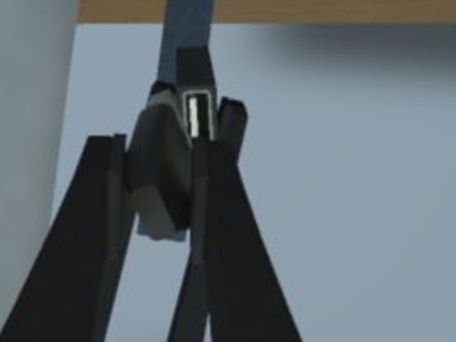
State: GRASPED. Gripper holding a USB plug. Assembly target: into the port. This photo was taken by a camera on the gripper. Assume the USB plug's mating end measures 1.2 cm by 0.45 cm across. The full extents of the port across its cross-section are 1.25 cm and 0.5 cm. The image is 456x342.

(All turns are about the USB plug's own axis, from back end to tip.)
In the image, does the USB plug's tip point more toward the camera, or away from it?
Away
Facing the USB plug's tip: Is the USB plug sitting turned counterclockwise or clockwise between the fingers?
Clockwise
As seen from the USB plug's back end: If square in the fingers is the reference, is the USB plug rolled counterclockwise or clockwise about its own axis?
Counterclockwise
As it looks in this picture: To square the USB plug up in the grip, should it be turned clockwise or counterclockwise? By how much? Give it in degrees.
26 degrees clockwise
